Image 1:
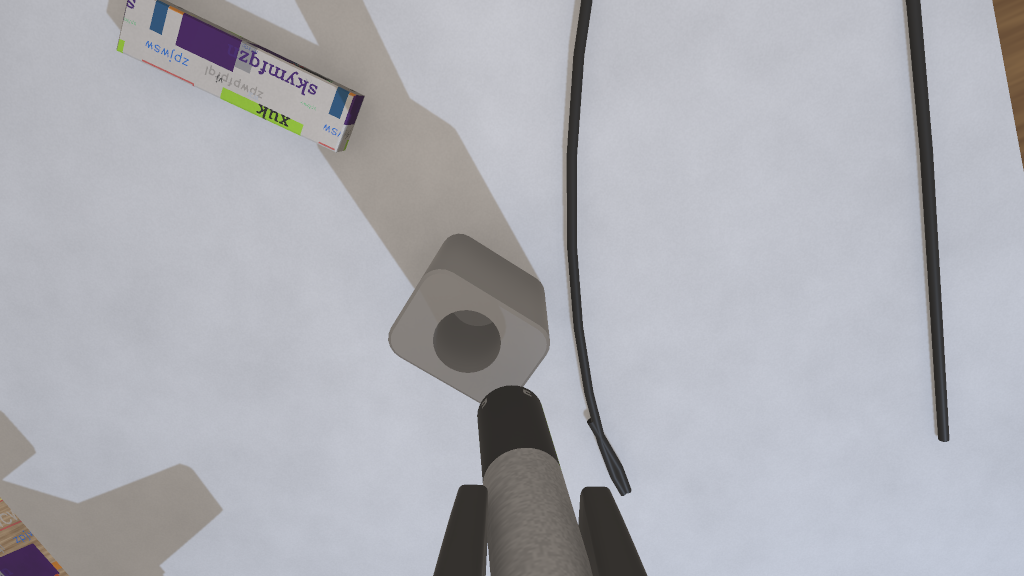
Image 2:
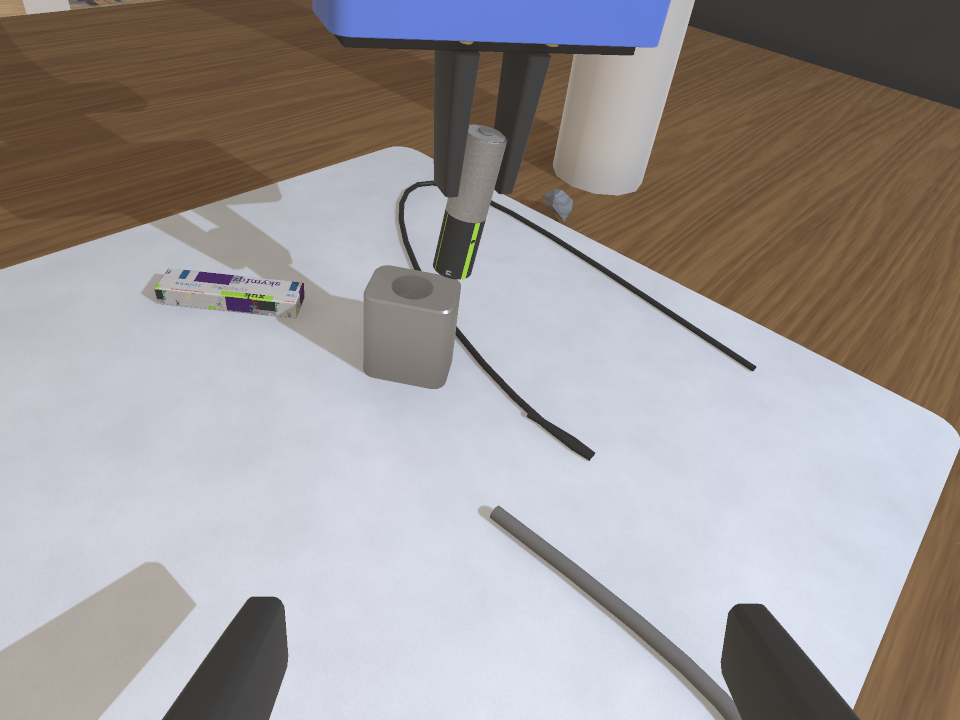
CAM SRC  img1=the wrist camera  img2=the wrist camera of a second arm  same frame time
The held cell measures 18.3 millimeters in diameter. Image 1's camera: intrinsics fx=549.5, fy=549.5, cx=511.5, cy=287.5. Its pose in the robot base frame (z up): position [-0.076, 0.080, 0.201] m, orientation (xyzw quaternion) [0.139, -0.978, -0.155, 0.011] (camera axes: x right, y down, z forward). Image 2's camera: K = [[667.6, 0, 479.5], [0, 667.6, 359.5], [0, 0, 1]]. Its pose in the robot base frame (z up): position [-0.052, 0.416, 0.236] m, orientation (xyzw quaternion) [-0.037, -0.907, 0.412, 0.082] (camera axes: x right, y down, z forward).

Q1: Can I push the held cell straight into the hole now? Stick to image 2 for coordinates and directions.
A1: No. Tilt the held cell's back end 6.9° to the left and 2.4° nearer to the camera, pivoting on its tip. Shift the held cell 18 mm to the left and 8 mm further from the camera. Then slide it straight in.
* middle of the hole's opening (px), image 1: (466, 342)
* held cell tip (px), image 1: (510, 414)
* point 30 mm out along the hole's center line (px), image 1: (454, 390)
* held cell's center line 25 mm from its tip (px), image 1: (520, 470)
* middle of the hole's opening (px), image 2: (412, 287)
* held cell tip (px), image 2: (452, 269)
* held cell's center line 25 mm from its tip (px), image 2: (463, 221)
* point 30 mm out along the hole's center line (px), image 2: (415, 232)
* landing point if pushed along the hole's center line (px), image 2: (448, 299)
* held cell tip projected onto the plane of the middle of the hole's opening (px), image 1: (511, 384)
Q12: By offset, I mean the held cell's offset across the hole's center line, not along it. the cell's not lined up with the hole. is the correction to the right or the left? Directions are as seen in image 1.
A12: to the left
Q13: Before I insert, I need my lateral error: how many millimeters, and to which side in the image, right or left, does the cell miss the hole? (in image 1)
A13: 15 mm, right
